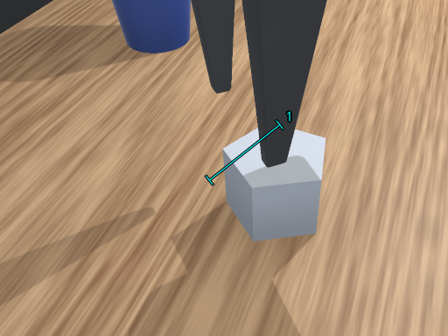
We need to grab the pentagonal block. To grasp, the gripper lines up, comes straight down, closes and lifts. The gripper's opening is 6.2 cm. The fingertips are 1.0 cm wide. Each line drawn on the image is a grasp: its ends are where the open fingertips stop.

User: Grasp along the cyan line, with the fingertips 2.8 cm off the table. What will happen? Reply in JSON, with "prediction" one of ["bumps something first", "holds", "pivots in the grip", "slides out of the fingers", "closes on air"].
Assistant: {"prediction": "holds"}
